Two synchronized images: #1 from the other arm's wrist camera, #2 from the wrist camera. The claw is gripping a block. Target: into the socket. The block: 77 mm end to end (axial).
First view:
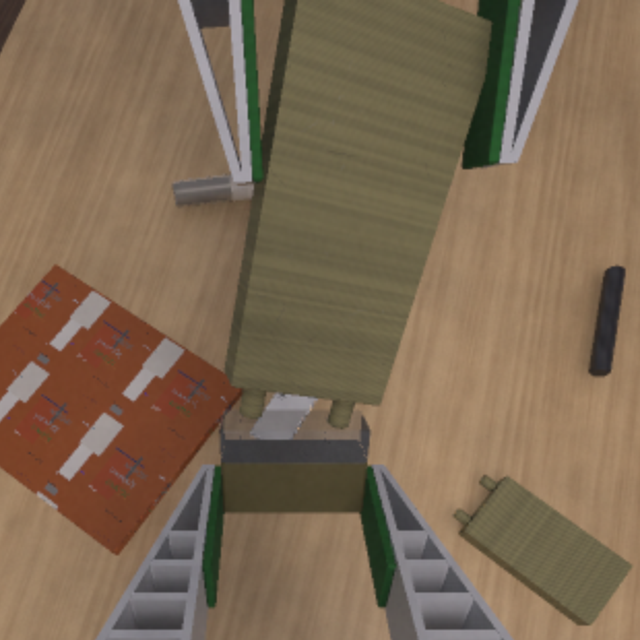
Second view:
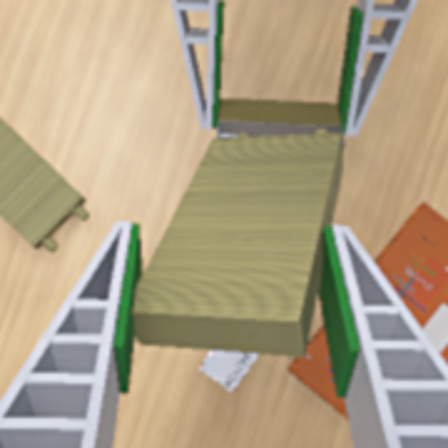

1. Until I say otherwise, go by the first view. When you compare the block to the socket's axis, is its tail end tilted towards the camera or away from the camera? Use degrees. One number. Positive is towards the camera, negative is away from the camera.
-1
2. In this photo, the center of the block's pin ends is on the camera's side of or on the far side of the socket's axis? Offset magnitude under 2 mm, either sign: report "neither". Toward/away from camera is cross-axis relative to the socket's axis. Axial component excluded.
camera's side
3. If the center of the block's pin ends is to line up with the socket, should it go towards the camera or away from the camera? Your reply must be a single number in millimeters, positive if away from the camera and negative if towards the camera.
10
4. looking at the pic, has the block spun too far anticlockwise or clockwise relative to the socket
anticlockwise
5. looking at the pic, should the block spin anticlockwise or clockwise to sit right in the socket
clockwise
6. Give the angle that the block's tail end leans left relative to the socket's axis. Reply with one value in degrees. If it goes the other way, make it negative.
-11
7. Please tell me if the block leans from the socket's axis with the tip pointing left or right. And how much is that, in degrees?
left, 11°
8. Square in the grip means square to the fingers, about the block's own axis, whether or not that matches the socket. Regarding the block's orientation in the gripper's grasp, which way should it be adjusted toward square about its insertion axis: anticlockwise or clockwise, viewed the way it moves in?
Clockwise
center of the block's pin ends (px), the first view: (294, 420)
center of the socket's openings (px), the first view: (293, 419)
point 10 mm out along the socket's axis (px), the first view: (294, 382)
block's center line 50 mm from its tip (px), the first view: (351, 182)
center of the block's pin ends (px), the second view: (282, 138)
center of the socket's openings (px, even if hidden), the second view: (277, 161)
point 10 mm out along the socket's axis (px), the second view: (278, 179)
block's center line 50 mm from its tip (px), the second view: (243, 247)
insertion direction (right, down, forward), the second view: [0.08, -0.68, 0.73]
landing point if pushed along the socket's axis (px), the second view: (282, 131)
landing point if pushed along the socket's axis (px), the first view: (294, 434)
